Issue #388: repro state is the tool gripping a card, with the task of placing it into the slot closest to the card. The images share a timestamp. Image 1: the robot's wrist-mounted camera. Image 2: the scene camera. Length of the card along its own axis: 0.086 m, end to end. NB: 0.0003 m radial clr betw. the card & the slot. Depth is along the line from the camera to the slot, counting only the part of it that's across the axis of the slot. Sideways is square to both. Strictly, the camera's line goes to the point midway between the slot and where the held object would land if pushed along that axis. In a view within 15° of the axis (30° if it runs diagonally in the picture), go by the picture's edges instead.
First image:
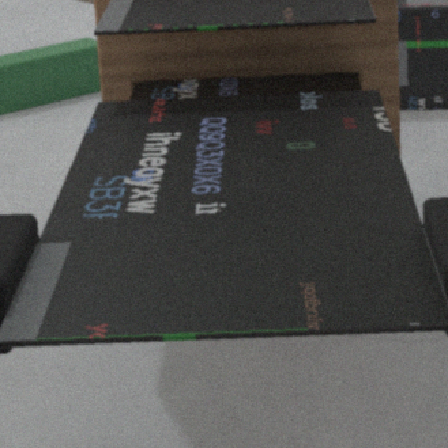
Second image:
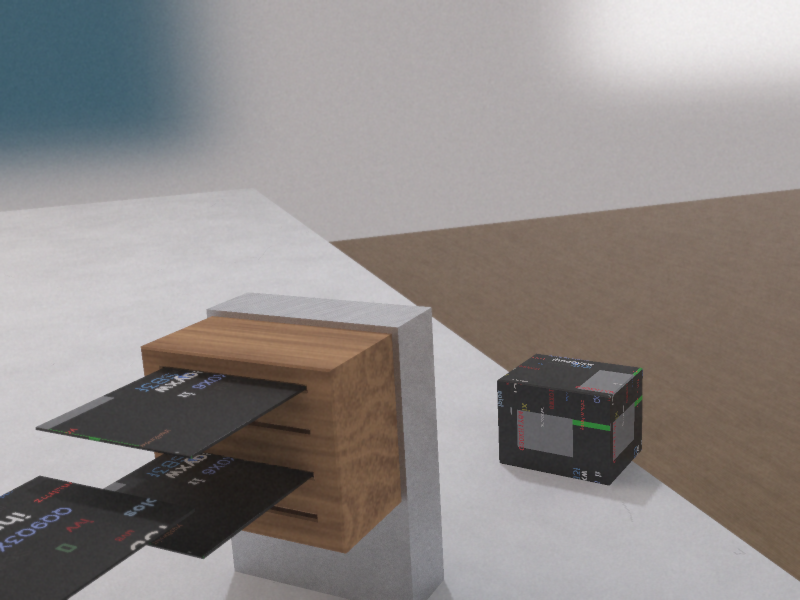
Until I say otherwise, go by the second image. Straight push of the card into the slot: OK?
Yes. It's lined up and straight, so push it straight in.

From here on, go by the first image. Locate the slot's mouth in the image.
(243,26)

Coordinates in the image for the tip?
(238,97)

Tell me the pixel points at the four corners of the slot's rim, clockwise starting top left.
(132,28), (354,18), (354,24), (133,34)

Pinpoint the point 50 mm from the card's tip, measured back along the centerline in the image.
(231,207)

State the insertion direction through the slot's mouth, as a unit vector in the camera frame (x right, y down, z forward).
[0.02, -0.20, 0.98]

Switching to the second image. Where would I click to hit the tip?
(114,492)

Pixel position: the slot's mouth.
(234,421)

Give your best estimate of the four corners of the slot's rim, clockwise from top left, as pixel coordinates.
(167,408), (306,430), (306,435), (168,412)

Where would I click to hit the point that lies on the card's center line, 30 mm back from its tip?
(24,545)

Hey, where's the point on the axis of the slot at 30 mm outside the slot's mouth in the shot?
(170,459)

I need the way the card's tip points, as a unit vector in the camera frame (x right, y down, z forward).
[0.45, -0.25, 0.85]

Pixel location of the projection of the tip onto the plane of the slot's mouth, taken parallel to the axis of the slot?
(234,421)

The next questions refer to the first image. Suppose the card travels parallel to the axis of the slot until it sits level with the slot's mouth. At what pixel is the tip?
(243,26)

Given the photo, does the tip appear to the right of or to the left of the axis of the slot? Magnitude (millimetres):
0.0 mm
